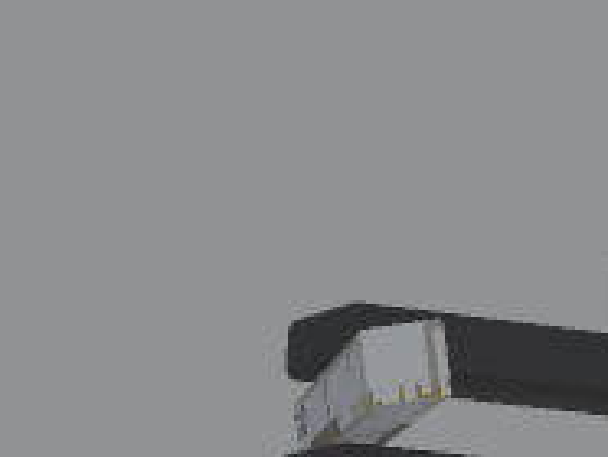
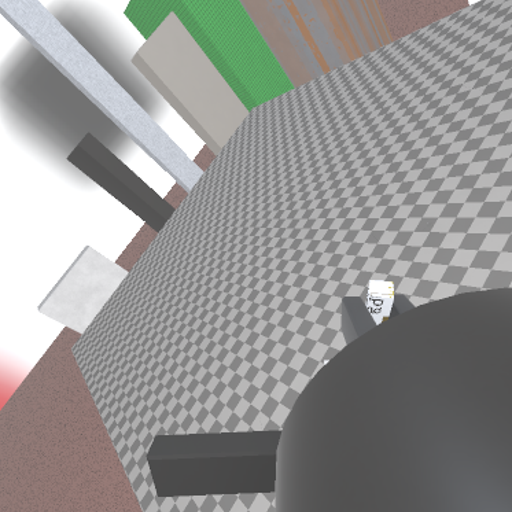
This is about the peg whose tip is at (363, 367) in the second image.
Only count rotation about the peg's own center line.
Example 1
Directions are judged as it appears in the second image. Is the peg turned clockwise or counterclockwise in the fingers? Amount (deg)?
clockwise, 10°
